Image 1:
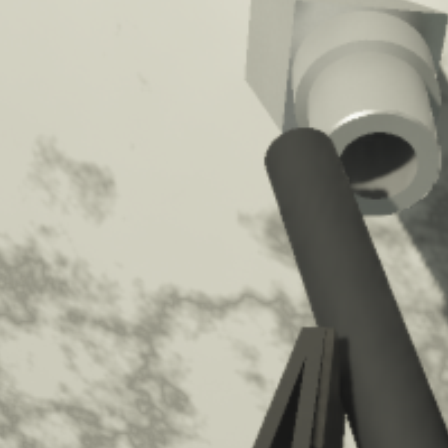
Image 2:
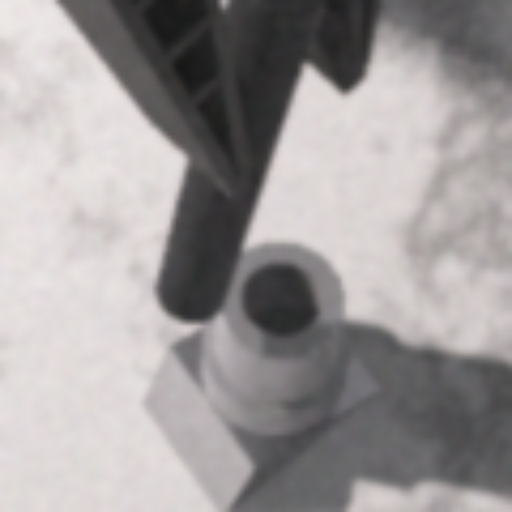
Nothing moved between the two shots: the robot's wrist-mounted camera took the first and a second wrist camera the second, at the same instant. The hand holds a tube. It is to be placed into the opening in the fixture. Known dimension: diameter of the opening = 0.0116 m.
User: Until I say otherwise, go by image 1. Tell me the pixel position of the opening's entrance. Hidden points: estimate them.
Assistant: (377, 166)
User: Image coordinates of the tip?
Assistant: (300, 157)
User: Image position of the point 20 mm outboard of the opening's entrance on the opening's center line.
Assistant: (391, 251)
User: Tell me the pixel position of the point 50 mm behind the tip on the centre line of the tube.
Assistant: (397, 425)
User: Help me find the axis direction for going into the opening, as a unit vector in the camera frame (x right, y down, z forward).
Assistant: [-0.12, -0.66, 0.74]
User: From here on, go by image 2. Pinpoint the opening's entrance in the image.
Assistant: (281, 299)
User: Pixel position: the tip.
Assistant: (190, 292)
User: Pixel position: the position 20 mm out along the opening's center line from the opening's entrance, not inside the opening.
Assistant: (287, 235)
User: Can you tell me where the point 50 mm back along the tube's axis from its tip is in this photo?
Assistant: (254, 75)
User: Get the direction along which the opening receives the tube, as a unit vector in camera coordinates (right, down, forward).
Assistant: [-0.13, 0.26, 0.96]
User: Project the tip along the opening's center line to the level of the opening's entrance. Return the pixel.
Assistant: (191, 313)
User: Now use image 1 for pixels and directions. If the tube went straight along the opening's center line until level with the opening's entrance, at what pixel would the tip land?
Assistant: (298, 130)
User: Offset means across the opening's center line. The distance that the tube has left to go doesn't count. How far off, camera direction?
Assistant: 7.5 mm too close to the camera.
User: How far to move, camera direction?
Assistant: 7.5 mm away from the camera.
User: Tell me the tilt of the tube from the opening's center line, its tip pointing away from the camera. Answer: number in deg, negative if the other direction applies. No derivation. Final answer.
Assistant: -3
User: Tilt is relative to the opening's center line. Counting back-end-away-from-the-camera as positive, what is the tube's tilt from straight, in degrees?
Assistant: 3 degrees
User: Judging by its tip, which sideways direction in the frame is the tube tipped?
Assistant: Left
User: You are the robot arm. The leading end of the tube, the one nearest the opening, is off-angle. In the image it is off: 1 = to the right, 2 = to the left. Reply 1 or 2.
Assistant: 2
